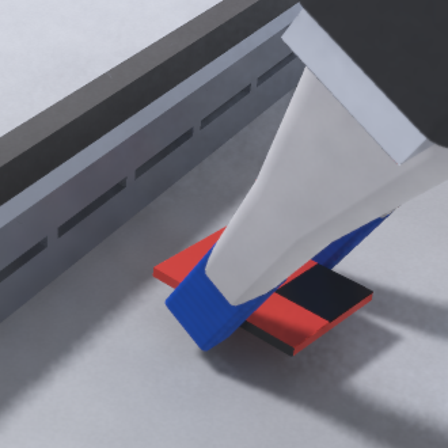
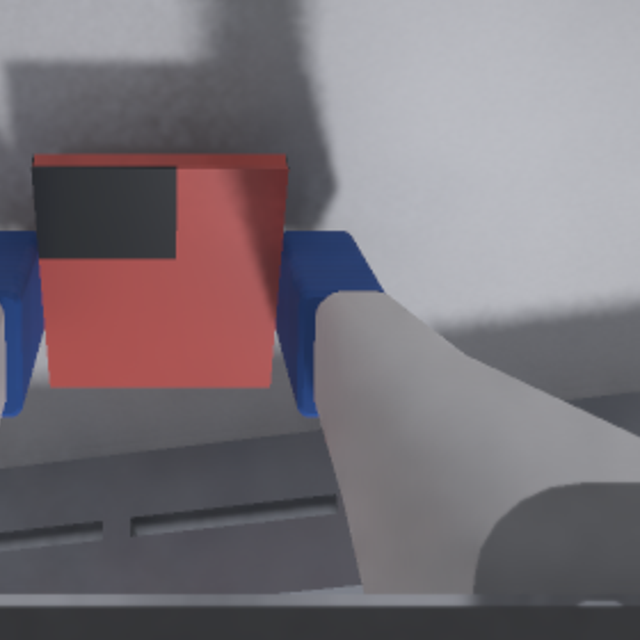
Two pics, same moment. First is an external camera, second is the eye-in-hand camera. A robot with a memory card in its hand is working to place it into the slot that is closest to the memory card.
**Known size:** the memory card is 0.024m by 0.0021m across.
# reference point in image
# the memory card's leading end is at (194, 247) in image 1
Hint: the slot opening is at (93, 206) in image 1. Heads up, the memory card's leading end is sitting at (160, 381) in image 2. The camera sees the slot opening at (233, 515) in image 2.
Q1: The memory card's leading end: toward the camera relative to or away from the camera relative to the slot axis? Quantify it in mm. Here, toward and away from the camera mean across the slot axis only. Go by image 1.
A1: Away, 6.0 mm

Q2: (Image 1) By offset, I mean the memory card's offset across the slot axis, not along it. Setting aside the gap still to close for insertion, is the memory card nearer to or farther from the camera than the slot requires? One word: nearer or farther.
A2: farther

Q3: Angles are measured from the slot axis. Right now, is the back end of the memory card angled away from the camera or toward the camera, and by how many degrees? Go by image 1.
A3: Toward the camera, 9 degrees

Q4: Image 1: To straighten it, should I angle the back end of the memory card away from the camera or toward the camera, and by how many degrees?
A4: Away from the camera, 9 degrees

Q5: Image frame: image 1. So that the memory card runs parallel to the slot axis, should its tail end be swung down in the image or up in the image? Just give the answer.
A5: Up

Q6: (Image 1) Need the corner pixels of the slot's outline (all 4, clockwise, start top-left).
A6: (57, 227), (126, 176), (126, 187), (57, 239)

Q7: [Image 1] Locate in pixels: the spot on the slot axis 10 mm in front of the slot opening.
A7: (136, 223)

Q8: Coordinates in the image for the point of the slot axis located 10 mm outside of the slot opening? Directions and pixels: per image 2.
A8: (219, 463)

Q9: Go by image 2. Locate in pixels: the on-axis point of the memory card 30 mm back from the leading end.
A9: (160, 176)

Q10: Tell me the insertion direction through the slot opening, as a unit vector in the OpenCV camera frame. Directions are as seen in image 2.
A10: [0.19, 0.77, 0.60]

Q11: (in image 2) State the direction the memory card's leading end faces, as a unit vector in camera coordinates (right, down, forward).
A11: [0.00, 0.78, 0.62]

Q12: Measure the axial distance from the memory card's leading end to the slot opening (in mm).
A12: 20.6 mm

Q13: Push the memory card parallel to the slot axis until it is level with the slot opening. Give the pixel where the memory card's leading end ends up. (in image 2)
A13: (193, 492)

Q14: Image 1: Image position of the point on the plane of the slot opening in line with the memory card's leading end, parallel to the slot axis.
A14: (105, 212)

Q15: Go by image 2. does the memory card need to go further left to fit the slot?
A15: no
